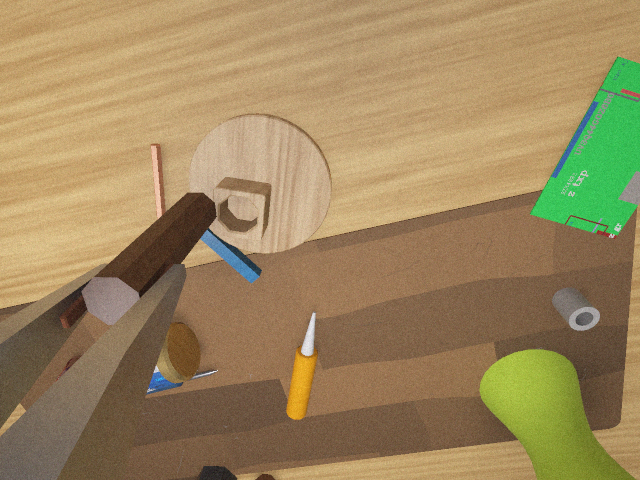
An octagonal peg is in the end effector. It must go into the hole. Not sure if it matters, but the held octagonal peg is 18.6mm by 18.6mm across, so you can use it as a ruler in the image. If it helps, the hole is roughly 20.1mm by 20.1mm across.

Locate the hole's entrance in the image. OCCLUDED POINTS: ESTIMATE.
[238, 215]
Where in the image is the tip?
[197, 209]
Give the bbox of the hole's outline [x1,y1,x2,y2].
[219, 196, 257, 233]
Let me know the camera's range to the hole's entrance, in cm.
21.2 cm
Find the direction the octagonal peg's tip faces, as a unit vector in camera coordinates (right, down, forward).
[0.05, -0.43, 0.90]
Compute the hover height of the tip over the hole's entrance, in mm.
6.8 mm
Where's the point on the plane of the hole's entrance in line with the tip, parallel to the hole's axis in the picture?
[202, 205]
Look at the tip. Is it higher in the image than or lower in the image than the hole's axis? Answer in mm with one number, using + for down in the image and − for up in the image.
-5.5
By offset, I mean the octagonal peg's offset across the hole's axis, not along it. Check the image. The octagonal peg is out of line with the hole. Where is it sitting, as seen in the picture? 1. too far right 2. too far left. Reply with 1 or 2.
2
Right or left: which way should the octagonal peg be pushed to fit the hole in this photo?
It should be pushed to the right.
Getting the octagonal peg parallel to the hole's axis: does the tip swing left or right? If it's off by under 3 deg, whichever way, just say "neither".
neither
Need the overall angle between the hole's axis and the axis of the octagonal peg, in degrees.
0 deg
